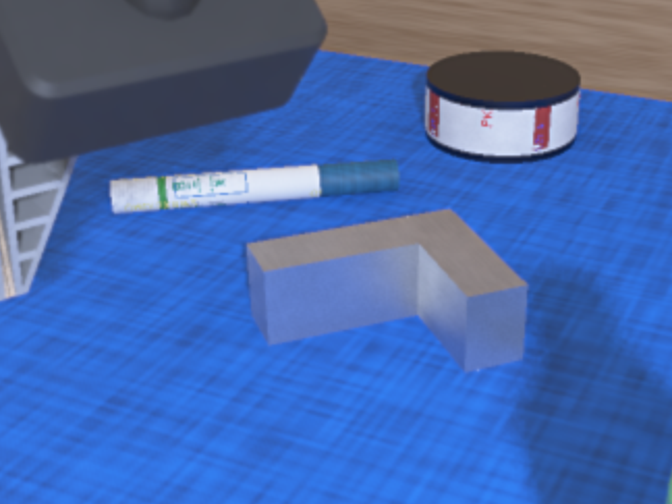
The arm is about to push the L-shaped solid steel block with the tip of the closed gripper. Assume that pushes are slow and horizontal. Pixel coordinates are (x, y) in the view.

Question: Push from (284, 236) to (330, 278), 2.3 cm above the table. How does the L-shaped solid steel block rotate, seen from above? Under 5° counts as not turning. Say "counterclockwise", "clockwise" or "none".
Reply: counterclockwise
